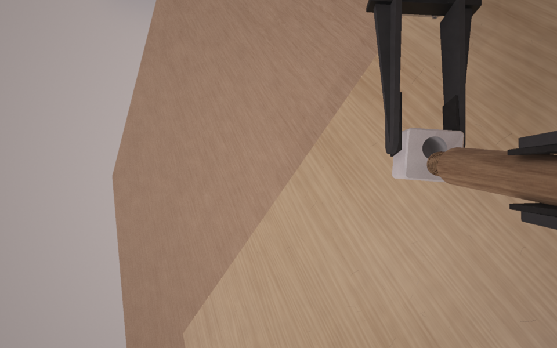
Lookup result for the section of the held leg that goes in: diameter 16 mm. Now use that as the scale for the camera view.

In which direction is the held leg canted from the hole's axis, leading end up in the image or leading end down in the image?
Up
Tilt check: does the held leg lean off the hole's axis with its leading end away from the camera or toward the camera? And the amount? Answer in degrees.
Away, 2°
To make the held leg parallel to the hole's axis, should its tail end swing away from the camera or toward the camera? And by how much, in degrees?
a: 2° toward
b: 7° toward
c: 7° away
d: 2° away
d
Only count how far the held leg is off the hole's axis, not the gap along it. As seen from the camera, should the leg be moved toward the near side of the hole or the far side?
far
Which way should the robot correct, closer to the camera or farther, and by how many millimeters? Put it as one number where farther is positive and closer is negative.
+3.9 mm
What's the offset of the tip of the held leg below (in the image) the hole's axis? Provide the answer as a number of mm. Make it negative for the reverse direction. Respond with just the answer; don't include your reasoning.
10.3
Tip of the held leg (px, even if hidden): [438, 163]
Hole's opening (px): [434, 148]
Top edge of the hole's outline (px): [433, 136]
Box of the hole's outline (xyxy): [422, 136, 447, 160]
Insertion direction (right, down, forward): [0.05, -0.01, 1.00]
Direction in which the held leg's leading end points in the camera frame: [0.07, -0.09, 0.99]
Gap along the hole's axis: 12.5 mm
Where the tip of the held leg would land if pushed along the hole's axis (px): [430, 164]
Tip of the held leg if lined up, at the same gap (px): [443, 147]
